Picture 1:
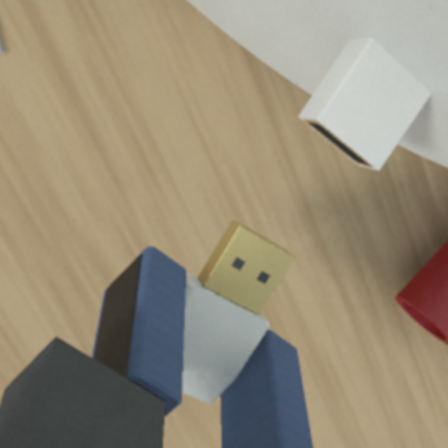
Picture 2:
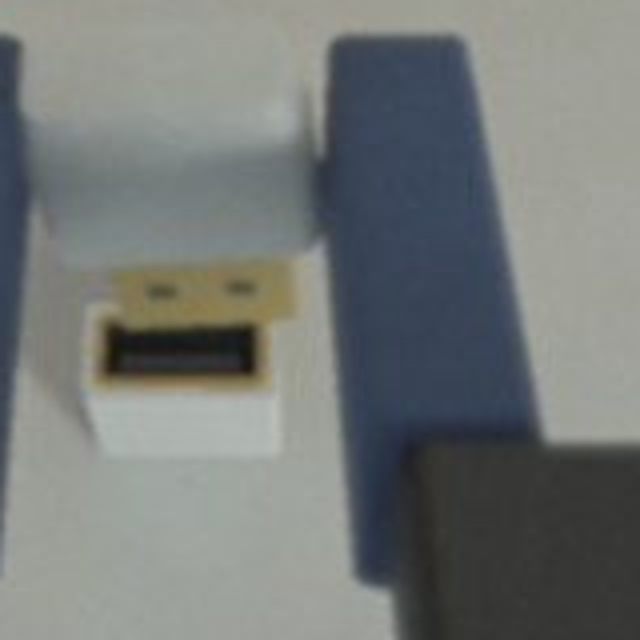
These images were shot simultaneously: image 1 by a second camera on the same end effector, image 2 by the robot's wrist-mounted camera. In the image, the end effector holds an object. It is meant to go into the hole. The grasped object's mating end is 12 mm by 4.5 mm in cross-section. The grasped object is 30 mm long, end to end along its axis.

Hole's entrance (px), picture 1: [338, 143]
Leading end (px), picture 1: [264, 238]
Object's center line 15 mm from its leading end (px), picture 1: [218, 312]
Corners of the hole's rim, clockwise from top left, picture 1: [307, 122], [319, 124], [369, 164], [356, 161]
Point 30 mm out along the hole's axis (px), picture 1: [241, 287]
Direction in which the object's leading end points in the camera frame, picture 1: [0.51, -0.84, -0.19]
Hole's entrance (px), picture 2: [180, 350]
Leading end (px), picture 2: [210, 295]
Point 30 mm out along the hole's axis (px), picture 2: [154, 193]
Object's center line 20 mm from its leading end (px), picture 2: [173, 155]
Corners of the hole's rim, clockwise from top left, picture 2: [104, 321], [257, 322], [257, 379], [102, 378]
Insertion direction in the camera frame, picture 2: [0.06, 0.47, 0.88]
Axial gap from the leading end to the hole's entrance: 20.7 mm
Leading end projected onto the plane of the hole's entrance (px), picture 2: [221, 393]
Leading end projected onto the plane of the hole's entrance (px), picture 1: [334, 134]
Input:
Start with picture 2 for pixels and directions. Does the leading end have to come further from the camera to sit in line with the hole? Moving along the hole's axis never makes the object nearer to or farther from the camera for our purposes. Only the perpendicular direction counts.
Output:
Yes
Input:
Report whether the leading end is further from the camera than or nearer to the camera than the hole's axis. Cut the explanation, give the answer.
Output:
Nearer
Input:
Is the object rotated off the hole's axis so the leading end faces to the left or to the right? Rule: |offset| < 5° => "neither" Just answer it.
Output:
neither
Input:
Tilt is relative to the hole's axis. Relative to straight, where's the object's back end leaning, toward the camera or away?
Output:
It's leaning away from the camera.
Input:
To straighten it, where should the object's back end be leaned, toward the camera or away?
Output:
It should be leaned toward the camera.
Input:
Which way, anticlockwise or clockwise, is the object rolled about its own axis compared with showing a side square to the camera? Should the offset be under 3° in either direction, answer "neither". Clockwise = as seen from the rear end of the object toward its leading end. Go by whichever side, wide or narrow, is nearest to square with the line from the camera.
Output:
Clockwise
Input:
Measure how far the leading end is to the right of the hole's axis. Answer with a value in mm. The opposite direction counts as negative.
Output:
2.8
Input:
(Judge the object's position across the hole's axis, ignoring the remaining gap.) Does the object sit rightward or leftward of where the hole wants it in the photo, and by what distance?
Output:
Rightward, 2.8 mm
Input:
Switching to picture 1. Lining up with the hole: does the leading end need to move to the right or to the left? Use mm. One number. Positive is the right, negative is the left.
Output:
1.5
